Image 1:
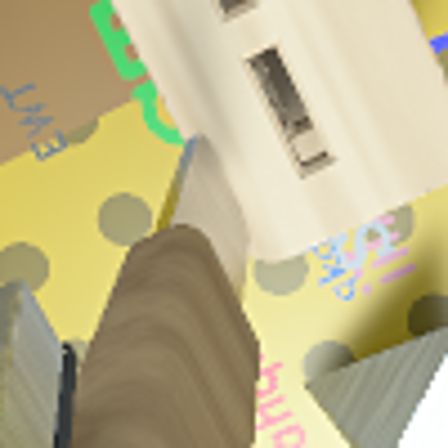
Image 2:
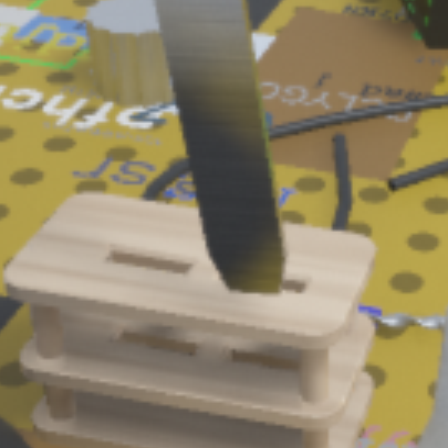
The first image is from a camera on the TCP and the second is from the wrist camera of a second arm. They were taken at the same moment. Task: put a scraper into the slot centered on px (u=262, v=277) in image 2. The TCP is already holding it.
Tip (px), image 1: (221, 175)
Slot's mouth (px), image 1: (289, 109)
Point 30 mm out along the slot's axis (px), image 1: (303, 181)
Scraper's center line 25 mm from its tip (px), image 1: (211, 220)
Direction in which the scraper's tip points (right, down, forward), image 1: [0.09, -0.27, 0.96]
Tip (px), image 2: (255, 292)
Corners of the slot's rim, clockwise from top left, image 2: (224, 265), (306, 278), (300, 290), (217, 276)
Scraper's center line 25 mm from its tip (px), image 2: (231, 166)
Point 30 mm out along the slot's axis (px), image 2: (255, 133)
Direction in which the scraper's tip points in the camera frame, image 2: [0.03, 0.83, 0.56]
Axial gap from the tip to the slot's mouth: 4.9 mm
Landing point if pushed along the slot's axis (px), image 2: (256, 314)
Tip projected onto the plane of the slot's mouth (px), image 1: (221, 163)
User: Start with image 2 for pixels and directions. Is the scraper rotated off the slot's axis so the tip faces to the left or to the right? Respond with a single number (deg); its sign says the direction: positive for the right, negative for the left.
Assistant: 6
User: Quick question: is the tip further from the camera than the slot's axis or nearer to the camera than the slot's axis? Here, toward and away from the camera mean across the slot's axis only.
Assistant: Nearer
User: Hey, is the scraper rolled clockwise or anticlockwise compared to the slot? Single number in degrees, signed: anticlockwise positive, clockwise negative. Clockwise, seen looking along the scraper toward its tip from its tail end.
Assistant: -1
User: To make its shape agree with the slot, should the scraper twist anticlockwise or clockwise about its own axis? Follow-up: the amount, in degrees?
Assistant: 1° anticlockwise
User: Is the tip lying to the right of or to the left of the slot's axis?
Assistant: Left
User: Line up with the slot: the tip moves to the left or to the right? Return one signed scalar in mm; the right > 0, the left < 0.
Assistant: 1.4
